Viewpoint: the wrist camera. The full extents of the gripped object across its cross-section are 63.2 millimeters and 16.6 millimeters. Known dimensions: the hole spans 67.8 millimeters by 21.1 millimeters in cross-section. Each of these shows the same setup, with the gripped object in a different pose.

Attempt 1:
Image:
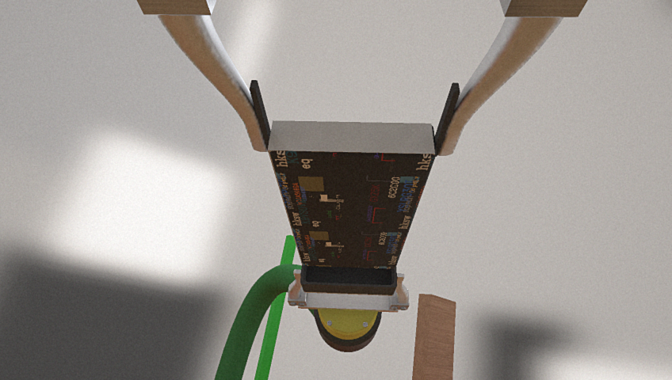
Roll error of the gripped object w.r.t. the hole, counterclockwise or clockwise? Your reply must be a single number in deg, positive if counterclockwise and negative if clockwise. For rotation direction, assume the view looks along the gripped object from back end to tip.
0
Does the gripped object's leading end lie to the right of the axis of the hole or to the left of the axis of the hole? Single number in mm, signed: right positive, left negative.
0.0
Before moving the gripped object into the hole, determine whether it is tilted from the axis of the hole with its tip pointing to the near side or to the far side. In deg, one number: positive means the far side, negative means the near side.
0
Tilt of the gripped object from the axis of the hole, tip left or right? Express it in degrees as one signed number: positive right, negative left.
0
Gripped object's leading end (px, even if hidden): [349, 256]
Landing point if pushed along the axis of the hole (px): [348, 269]
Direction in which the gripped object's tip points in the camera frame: [0.02, 0.52, 0.86]

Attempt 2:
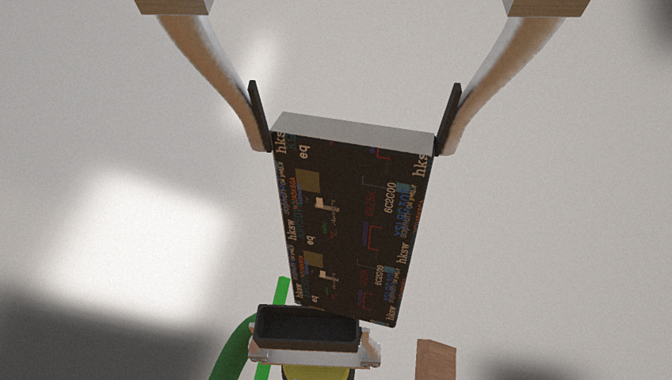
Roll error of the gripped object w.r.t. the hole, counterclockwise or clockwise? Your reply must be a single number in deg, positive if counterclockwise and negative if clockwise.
-12
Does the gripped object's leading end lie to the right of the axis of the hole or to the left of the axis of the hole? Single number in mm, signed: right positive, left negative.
26.9
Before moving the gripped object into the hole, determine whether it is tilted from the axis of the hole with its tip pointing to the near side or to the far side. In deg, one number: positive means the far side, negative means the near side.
-10
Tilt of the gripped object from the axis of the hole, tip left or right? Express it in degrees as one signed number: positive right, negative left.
-2
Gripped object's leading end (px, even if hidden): [346, 304]
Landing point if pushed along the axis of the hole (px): [346, 318]
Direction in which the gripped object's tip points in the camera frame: [0.00, 0.74, 0.68]

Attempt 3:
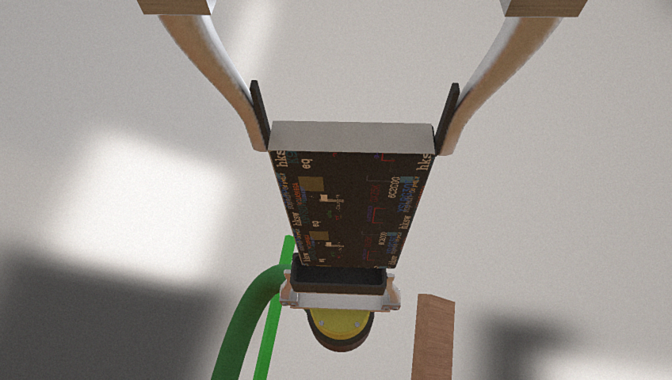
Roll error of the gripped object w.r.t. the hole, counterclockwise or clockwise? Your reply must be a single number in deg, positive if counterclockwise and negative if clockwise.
0
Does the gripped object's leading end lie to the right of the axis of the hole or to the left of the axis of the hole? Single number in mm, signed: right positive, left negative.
7.7
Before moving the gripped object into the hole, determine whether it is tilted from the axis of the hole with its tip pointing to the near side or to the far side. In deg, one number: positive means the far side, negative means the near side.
0
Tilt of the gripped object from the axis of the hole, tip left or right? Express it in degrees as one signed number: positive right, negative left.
0
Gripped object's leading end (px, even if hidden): [349, 255]
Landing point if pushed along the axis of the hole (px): [348, 269]
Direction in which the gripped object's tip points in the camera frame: [0.02, 0.52, 0.86]
